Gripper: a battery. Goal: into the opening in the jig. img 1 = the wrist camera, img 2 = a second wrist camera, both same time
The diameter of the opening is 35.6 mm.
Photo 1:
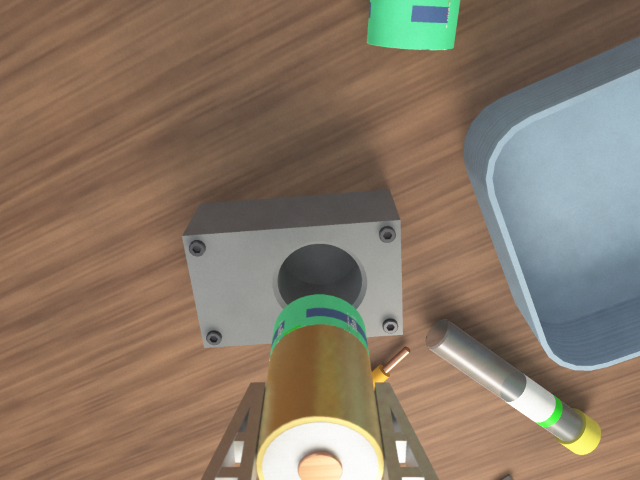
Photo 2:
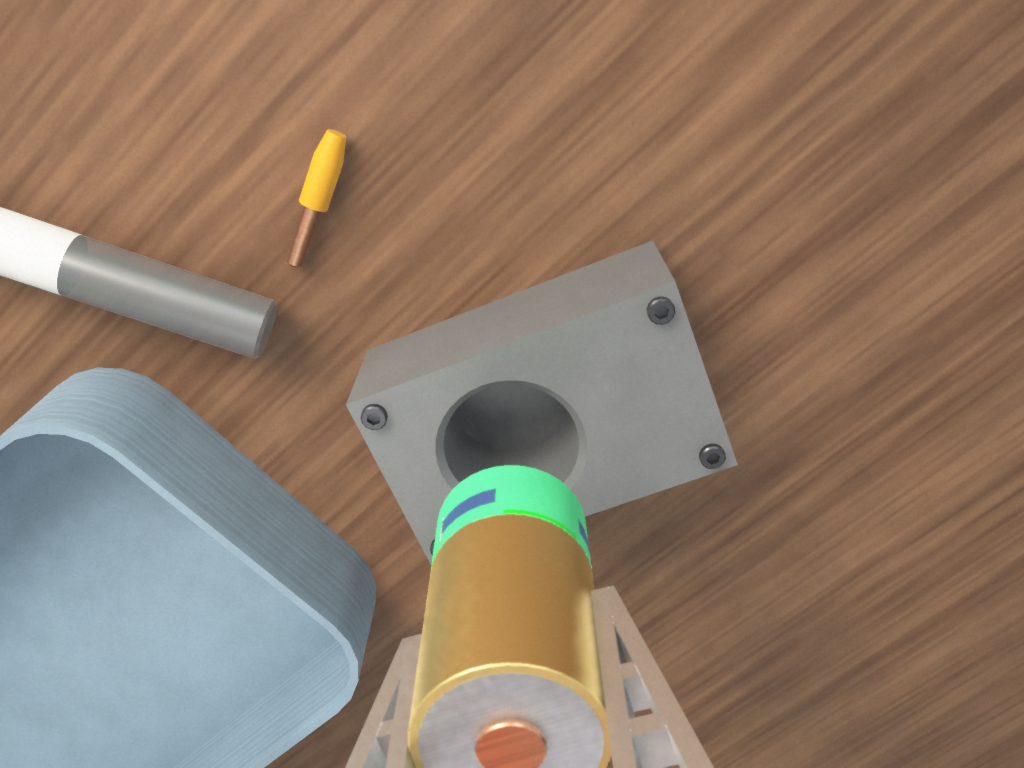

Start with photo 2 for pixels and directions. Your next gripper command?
It's lined up and straight, so push it straight in.
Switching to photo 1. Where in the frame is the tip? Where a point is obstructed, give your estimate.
(319, 334)
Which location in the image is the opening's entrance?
(319, 284)
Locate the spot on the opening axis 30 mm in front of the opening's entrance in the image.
(319, 323)
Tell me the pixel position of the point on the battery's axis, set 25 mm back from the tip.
(319, 378)
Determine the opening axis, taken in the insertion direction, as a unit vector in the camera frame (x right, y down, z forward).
[0.00, -0.41, 0.91]
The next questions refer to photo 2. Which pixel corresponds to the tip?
(511, 528)
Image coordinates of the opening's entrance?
(511, 449)
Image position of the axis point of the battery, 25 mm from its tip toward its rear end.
(511, 600)
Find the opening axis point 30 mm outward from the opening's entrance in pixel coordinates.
(511, 512)
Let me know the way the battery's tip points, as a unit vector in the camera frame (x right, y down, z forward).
[0.00, -0.42, 0.91]
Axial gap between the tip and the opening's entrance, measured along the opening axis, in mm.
36.8 mm
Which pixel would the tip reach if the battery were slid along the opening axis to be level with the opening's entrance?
(511, 449)
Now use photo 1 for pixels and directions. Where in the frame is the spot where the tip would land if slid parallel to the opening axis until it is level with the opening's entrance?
(319, 284)
